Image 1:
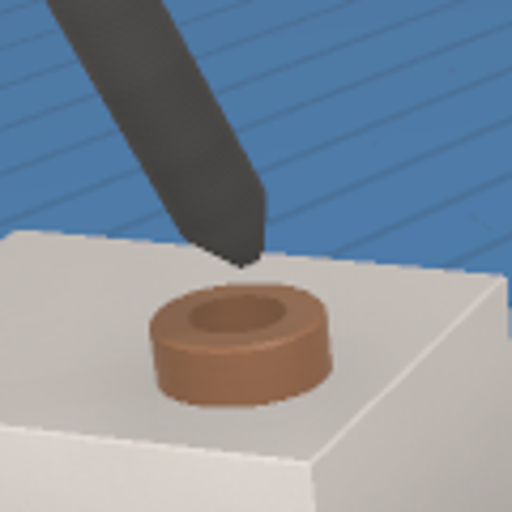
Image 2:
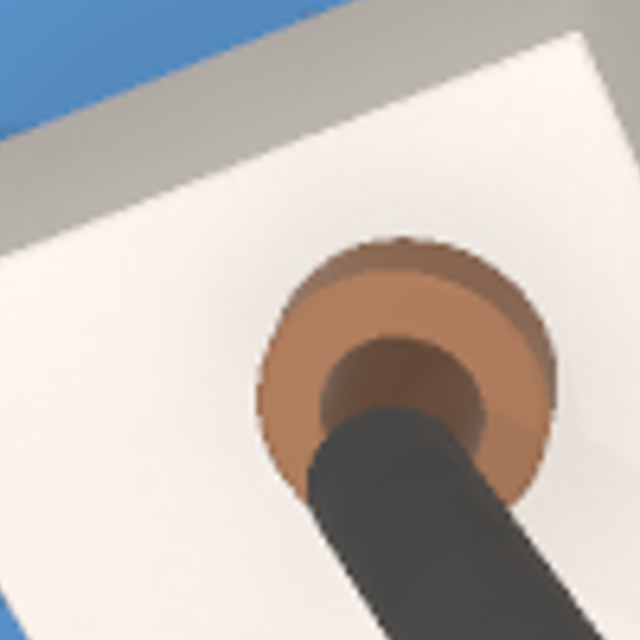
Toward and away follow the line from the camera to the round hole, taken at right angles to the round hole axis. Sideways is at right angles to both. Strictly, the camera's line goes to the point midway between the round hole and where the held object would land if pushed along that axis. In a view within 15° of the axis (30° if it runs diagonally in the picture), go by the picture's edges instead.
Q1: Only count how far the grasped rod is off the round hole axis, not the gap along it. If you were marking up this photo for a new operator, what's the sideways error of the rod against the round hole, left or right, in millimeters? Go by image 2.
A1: Left, 1.7 mm
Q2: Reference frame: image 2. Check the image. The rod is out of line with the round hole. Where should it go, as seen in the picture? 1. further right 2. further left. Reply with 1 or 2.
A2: 1
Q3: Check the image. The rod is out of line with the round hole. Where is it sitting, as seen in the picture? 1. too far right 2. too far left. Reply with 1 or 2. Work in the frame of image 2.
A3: 2
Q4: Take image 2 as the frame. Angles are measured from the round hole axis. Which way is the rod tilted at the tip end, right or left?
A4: Left
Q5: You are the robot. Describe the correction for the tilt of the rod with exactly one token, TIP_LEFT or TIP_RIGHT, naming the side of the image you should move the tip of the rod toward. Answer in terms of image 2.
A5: TIP_RIGHT
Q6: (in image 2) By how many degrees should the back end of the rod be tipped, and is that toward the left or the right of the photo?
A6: 23°, toward the left.
